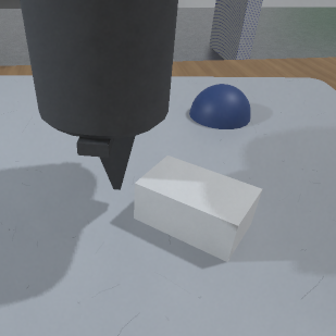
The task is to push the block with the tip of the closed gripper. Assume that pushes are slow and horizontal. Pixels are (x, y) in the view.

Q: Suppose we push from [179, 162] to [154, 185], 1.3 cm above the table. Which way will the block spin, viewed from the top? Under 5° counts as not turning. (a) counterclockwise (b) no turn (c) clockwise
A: a
